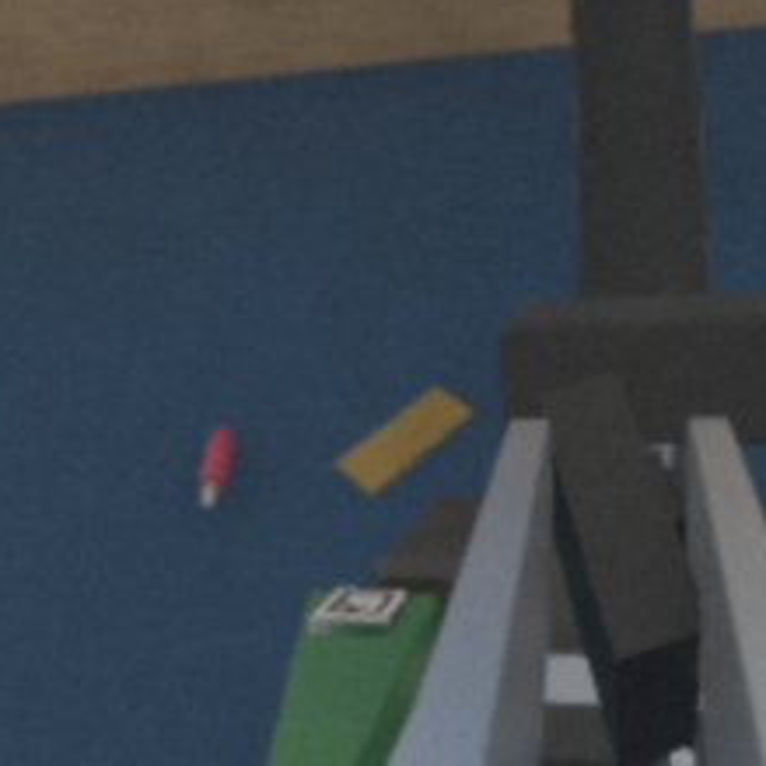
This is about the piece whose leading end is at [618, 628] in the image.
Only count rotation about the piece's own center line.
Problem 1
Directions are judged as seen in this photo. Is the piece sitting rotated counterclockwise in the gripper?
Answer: Yes

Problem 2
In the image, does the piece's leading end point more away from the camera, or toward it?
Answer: Away
